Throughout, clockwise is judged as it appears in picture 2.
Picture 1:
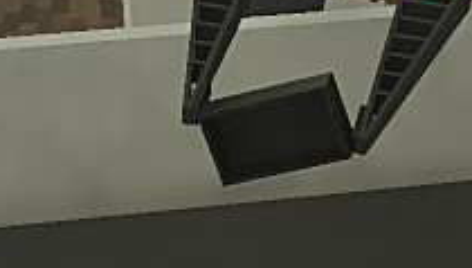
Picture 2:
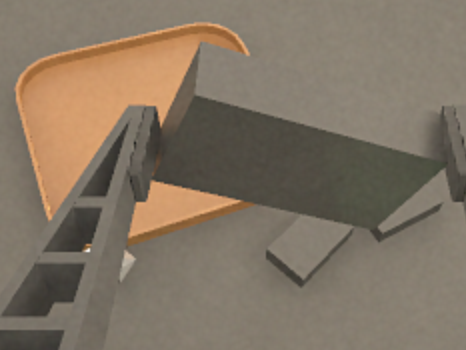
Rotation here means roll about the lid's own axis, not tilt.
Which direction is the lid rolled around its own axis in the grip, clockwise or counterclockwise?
clockwise

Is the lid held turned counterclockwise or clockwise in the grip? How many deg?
clockwise, 24 degrees

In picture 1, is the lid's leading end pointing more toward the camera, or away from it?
toward
